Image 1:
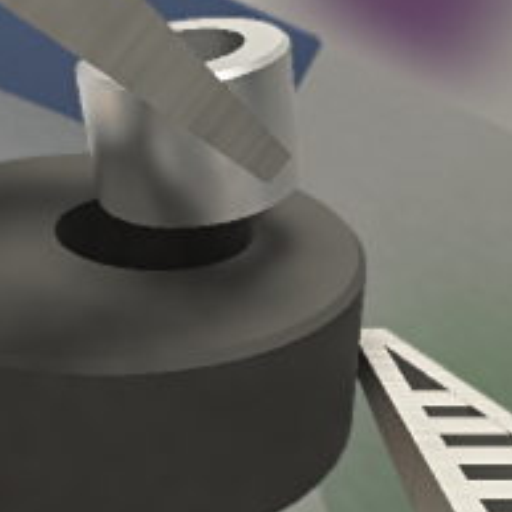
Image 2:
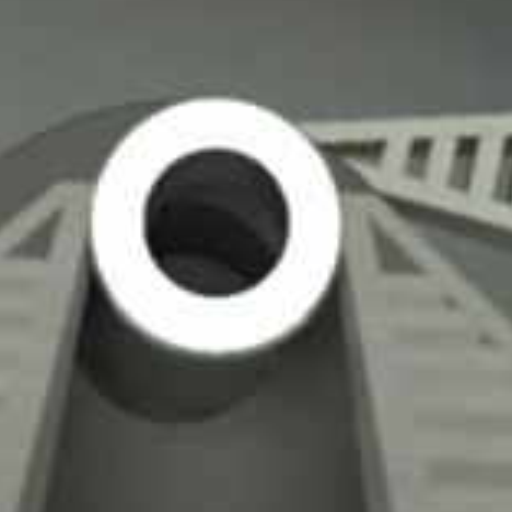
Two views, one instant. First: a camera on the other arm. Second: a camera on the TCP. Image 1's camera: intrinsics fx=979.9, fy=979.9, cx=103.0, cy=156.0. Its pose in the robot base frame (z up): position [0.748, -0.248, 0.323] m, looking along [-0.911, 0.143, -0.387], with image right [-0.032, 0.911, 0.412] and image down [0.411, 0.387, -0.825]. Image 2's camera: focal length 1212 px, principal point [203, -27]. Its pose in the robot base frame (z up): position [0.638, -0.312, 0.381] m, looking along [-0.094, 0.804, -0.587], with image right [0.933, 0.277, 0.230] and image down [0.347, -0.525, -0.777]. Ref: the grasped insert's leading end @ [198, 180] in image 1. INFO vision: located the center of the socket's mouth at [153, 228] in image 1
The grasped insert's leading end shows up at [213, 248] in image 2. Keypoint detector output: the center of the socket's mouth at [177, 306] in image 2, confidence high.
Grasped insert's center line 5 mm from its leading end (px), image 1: [193, 143]

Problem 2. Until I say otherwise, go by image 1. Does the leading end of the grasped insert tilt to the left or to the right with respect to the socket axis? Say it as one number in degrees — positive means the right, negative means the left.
9

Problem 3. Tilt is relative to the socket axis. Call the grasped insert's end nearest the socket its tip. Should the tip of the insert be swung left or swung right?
It should be swung left.

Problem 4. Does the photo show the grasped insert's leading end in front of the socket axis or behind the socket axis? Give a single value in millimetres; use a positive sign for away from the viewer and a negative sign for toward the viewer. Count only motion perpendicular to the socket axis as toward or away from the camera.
-2.1
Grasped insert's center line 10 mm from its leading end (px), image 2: [215, 233]
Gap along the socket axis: 7.6 mm
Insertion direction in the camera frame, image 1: [0.00, 0.95, 0.32]
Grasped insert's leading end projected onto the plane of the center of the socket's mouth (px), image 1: [196, 235]

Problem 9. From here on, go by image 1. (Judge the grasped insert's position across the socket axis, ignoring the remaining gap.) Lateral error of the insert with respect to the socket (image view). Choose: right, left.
Right

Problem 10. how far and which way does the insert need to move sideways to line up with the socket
5.6 mm left

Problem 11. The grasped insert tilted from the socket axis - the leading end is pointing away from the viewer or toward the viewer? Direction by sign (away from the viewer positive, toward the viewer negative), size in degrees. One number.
4
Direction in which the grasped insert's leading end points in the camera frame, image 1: [0.16, 0.91, 0.37]
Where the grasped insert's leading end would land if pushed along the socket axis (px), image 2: [212, 270]

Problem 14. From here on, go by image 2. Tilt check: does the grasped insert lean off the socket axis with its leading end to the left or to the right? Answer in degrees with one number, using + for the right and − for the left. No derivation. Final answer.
0
